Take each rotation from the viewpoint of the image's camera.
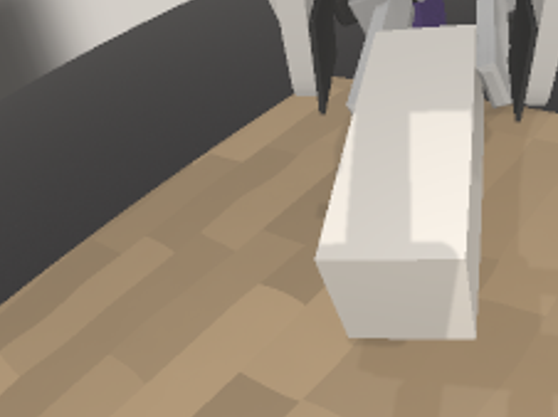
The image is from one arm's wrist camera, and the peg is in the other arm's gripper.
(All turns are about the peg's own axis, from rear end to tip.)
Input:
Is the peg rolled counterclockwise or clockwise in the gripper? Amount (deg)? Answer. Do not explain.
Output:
clockwise, 15 degrees

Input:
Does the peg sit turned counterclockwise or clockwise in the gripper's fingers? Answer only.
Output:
clockwise
